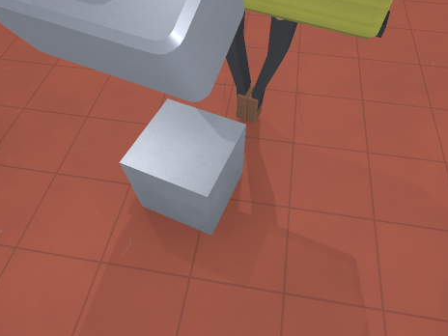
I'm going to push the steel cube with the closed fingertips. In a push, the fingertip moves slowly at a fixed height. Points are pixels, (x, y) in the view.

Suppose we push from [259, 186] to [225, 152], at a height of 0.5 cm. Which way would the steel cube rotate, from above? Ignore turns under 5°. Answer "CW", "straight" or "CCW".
CCW
